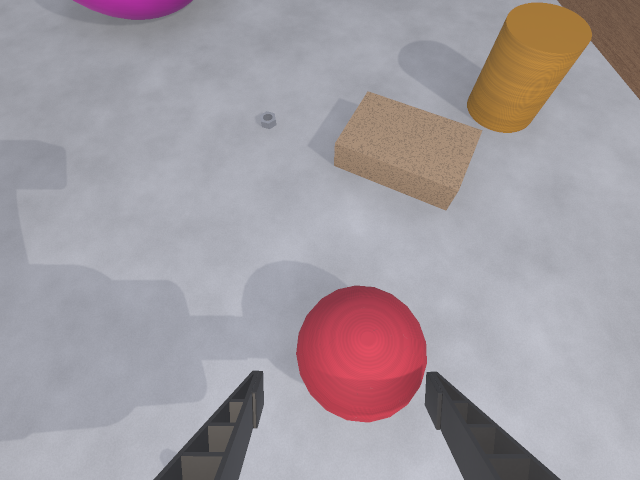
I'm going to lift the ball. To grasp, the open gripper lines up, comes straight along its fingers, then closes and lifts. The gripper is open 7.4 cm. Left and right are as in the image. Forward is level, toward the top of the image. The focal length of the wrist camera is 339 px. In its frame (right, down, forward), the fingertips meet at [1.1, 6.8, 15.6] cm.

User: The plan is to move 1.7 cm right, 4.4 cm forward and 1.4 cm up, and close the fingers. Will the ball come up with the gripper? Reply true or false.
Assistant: false
